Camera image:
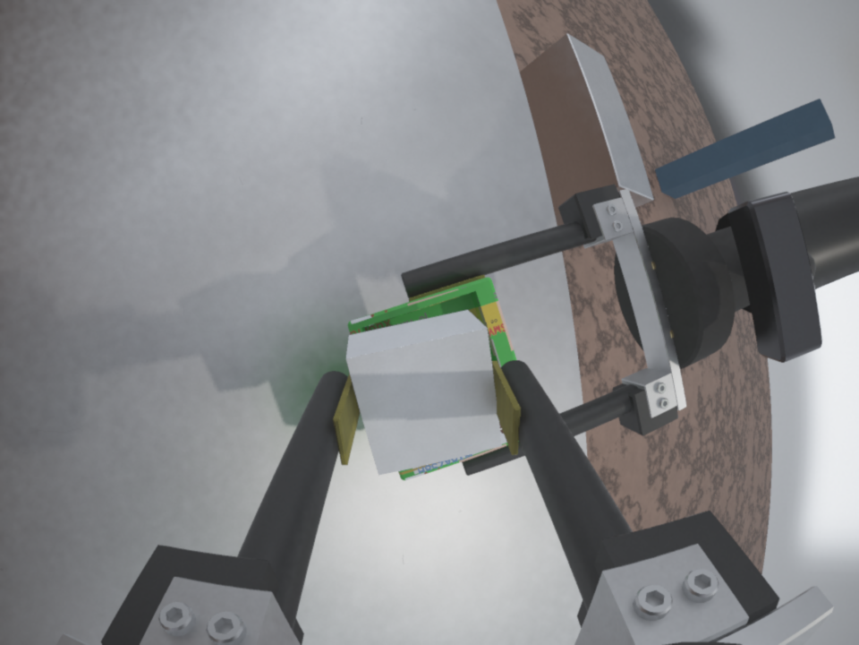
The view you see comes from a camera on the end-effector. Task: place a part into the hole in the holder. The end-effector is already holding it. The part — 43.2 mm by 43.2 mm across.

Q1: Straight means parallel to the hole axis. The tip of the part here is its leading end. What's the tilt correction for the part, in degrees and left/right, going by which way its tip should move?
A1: 4° right
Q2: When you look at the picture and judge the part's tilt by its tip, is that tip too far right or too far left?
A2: The tip is too far left.
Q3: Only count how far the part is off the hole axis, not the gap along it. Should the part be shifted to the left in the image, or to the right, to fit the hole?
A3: It should be shifted to the right.
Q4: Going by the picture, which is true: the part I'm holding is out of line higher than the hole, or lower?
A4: lower
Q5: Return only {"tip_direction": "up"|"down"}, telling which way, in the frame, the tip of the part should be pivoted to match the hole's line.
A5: {"tip_direction": "down"}
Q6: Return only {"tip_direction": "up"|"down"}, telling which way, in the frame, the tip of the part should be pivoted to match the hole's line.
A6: {"tip_direction": "down"}
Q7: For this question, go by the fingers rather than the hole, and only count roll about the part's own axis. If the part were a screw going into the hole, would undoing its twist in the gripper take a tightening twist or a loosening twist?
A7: It would take a tightening twist of 7 degrees.
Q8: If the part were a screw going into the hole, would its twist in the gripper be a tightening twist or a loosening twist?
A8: It would be a loosening twist of 7 degrees.
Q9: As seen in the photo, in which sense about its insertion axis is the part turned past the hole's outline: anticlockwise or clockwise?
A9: clockwise
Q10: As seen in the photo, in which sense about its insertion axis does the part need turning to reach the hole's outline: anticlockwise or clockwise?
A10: anticlockwise
